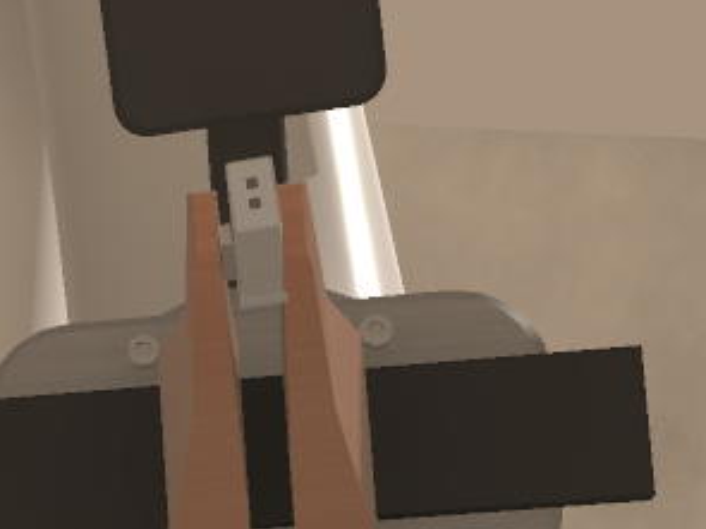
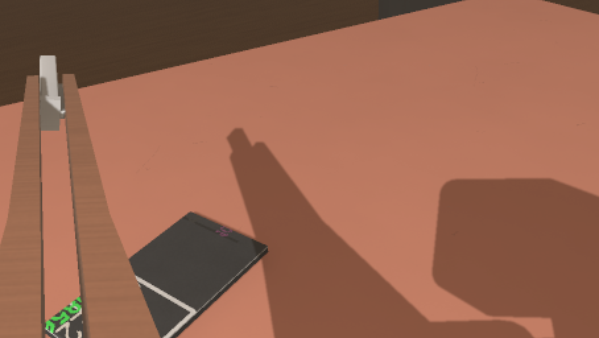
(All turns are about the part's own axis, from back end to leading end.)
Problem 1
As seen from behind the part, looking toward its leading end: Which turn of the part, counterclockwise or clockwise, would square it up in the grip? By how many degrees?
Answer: Counterclockwise, 4°
